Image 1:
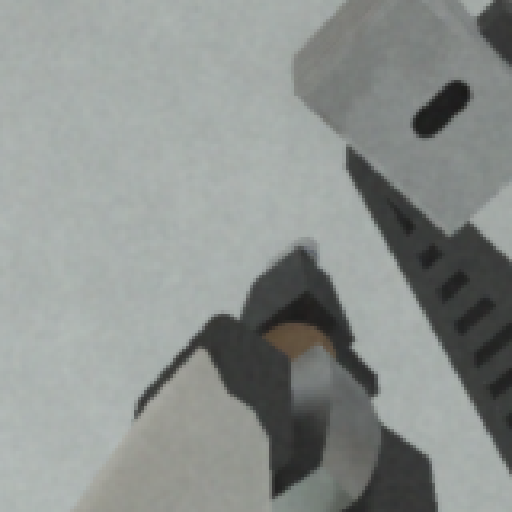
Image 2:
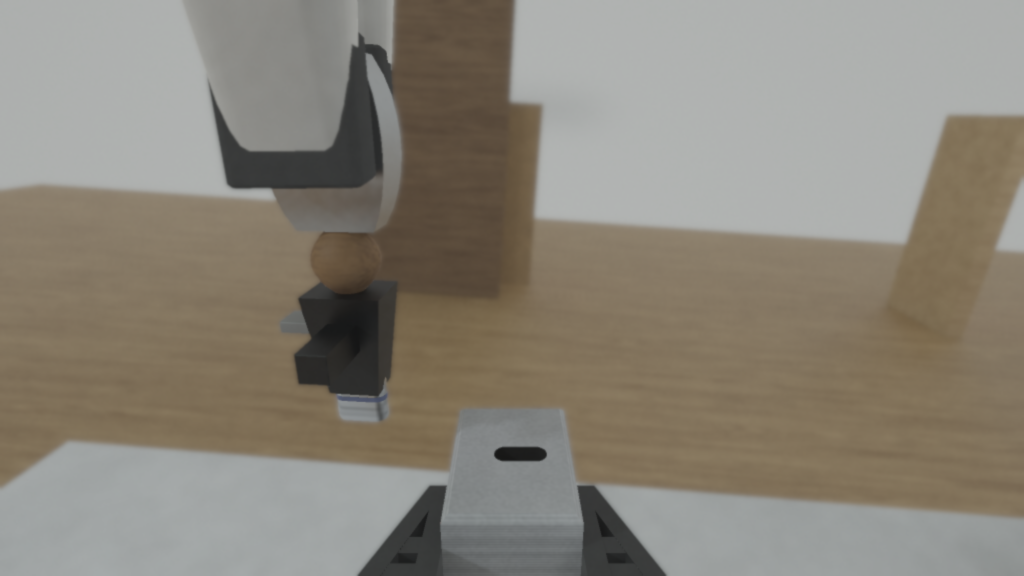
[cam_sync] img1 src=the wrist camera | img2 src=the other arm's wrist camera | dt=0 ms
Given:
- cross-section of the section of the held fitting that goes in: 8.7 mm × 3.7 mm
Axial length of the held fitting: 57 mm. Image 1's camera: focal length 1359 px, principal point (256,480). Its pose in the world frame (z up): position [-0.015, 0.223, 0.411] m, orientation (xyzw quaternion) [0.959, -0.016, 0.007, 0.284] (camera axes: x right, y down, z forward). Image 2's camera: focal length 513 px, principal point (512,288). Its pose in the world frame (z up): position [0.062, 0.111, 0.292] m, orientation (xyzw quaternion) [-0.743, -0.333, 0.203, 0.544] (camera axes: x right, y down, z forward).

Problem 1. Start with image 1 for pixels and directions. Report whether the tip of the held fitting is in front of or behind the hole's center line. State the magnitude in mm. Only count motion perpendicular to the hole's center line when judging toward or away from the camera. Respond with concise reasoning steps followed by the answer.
Image 1: leading end at (290,258), hole at (441,109)
Image 2: leading end at (364,415), hole at (520,453)
Let g be the gap along the axis, d the offset away from image 1's camera, and s the offset to the right in image 1
s ≈ -22.3 mm
In image 1 it looks 12.8 mm out along the axis: 0.37 g + 0.92 d + 0.15 s = 12.8
In image 2 it looks 6.0 mm out along the axis: 0.8 g - 0.49 d - 0.36 s = 6.0
Solving: g = 6.6 mm, d = 14.9 mm
Answer: 14.9 mm behind
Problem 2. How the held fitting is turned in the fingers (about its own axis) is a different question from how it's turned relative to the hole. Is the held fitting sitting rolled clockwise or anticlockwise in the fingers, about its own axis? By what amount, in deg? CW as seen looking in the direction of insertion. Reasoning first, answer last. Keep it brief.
Across its leading end, its midline runs from (268,276) to (314,240)
Square in the fingers, that would run from (271,279) to (310,237)
So it's rolled about 10° clockwise
Answer: 10° clockwise
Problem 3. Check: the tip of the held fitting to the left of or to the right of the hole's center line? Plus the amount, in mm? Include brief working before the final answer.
Leading end at (290,258), hole at (441,109)
Gap along the axis ≈ 6.5 mm
Pushed straight in, it lands at (290,237)
Its miss has a component of 165.7 px to the left
Scale that way ≈ 7.44 px/mm
Offset = 165.7 / 7.44 = 22.3 mm
Answer: 22.3 mm left
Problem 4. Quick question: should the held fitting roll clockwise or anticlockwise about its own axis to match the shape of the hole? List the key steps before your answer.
Across its leading end, its midline runs from (268,276) to (314,240)
Matched to the hole, that would run from (270,278) to (311,238)
So it's rolled about 6° clockwise
Answer: anticlockwise
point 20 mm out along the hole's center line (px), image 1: (457,170)
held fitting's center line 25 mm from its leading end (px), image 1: (292,353)
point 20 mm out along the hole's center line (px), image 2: (521,349)
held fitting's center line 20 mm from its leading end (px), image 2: (352,307)
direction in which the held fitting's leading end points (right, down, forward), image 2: [0.00, 0.94, 0.33]
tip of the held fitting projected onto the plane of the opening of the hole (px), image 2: (368,447)
